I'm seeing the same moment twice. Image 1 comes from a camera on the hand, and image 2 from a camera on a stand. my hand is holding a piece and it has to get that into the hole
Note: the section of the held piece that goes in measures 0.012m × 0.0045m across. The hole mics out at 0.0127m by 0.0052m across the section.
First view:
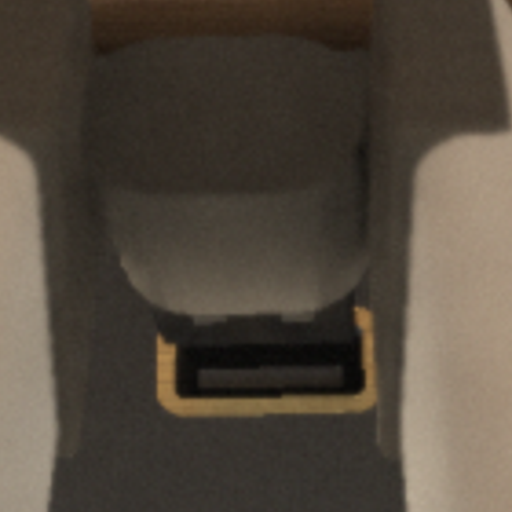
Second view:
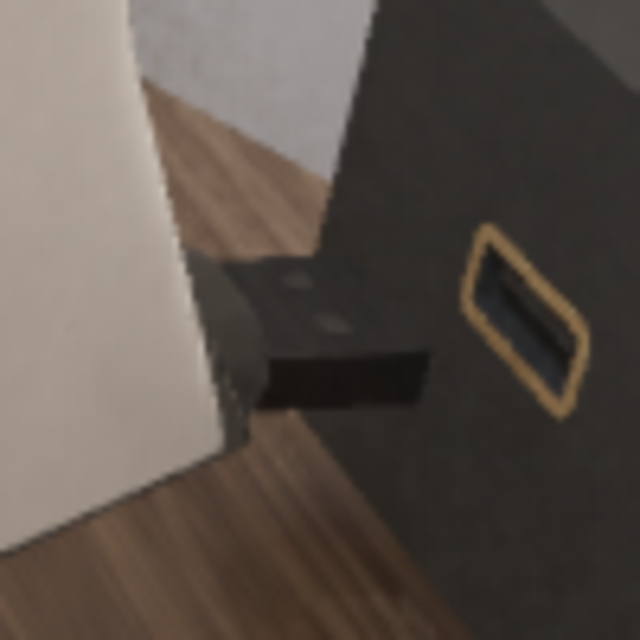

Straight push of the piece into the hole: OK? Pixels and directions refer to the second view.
Yes. It's lined up and straight, so push it straight in.
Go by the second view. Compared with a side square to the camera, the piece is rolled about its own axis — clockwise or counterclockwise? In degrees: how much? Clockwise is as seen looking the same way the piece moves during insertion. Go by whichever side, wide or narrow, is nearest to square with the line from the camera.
34 deg clockwise
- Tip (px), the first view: (259, 311)
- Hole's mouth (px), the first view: (269, 361)
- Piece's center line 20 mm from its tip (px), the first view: (235, 195)
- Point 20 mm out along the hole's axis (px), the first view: (248, 261)
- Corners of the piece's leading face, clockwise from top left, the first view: (164, 280), (354, 276), (356, 343), (162, 346)
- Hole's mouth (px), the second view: (523, 319)
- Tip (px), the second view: (385, 328)
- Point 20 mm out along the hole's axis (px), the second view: (251, 333)
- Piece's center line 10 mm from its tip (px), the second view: (247, 334)
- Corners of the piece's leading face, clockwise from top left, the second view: (352, 252), (435, 348), (419, 406), (338, 308)
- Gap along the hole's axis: 10.2 mm
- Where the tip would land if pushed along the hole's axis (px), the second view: (523, 321)
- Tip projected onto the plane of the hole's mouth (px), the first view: (269, 359)
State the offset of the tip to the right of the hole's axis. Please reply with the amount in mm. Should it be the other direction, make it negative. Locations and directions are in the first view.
0.0
